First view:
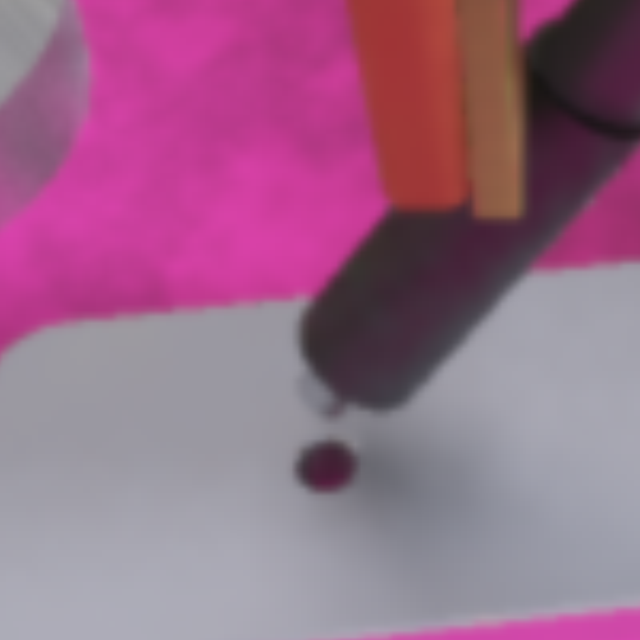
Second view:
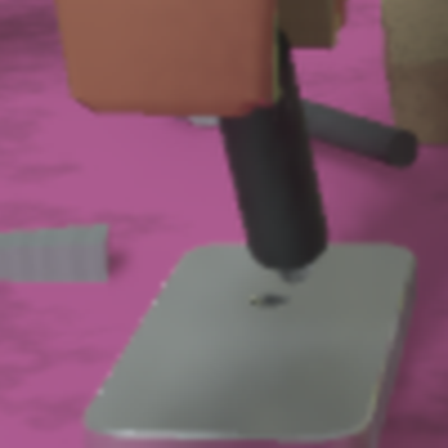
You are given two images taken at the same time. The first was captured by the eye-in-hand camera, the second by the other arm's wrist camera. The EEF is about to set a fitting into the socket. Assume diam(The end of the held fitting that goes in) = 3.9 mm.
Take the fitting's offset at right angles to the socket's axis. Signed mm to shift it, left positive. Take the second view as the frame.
2.9 mm
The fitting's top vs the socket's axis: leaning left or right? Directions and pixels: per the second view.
Left
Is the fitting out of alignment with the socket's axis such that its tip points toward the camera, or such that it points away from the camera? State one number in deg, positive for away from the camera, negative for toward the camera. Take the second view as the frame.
33
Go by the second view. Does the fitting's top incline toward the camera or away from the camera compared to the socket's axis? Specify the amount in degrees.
33 degrees toward
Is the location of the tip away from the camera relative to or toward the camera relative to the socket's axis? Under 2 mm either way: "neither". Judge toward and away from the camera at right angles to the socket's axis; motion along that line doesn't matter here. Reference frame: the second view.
neither
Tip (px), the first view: [323, 394]
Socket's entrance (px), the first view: [327, 464]
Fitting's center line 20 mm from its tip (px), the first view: [481, 211]
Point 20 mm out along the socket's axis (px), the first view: [289, 262]
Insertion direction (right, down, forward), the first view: [0.03, 0.68, 0.73]
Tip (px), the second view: [295, 270]
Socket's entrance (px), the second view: [269, 300]
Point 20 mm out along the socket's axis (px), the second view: [260, 117]
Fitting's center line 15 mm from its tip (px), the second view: [274, 175]
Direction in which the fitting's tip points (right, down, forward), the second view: [0.20, 0.77, 0.61]
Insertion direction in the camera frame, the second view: [0.05, 0.99, 0.10]
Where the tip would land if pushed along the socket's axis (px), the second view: [296, 301]
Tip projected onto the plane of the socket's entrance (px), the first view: [329, 426]
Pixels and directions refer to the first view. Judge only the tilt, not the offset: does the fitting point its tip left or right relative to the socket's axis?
Left
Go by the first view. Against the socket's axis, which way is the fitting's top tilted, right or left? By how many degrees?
33 degrees right
